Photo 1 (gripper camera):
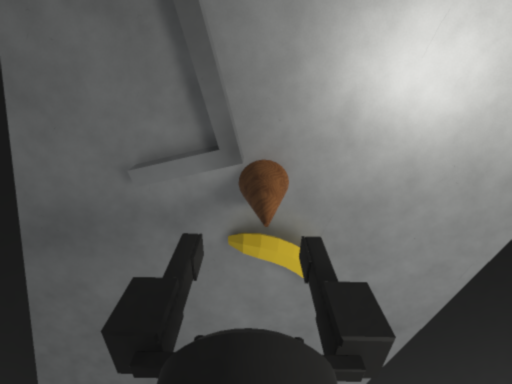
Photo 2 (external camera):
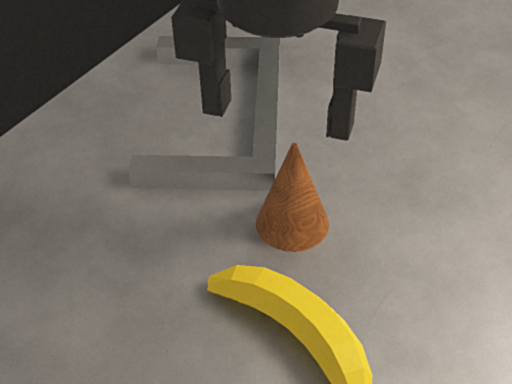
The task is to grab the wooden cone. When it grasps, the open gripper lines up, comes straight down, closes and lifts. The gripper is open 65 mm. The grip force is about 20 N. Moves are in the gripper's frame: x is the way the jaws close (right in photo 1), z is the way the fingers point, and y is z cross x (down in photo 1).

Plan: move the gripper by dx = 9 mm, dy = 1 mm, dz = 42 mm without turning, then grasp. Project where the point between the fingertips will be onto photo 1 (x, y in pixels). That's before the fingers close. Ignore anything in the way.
(262, 214)

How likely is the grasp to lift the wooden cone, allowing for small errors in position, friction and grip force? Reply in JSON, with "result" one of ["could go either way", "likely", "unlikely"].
{"result": "likely"}

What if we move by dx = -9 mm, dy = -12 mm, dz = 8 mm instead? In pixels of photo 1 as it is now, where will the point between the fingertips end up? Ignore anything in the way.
(239, 224)

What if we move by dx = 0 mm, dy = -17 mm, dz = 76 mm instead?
(253, 177)

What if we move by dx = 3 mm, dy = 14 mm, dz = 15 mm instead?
(255, 247)

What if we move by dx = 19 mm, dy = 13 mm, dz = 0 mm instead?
(277, 261)
